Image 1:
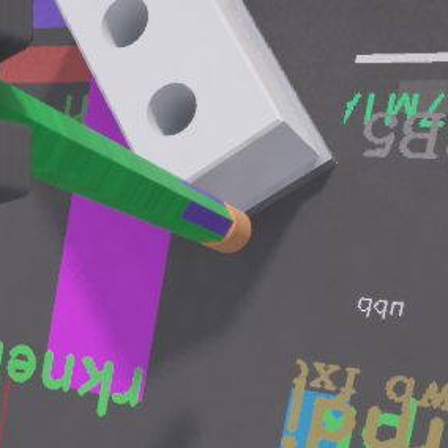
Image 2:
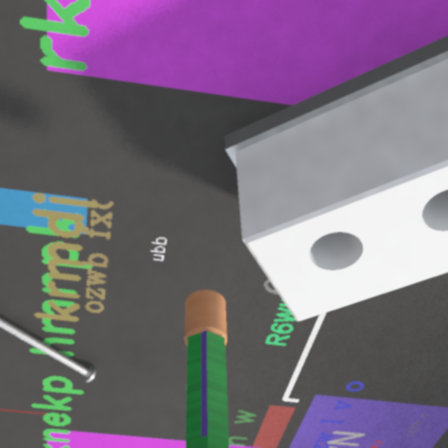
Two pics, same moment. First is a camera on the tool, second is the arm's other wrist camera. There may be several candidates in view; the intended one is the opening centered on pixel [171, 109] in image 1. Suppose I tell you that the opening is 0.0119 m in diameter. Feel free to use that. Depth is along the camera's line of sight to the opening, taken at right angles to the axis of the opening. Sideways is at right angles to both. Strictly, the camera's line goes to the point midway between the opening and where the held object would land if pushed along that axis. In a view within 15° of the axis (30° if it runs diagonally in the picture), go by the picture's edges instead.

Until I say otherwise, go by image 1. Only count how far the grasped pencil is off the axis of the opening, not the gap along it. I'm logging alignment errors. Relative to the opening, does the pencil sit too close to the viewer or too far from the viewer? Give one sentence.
It sits too close to the viewer.
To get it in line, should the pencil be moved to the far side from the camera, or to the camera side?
To the far side from the camera, 28.4 mm.
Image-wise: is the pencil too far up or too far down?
Too far down
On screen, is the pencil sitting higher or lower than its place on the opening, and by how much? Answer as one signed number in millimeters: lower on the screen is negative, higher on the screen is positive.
-15.4 mm
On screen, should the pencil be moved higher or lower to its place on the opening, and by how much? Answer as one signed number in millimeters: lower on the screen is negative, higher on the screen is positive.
+15.4 mm
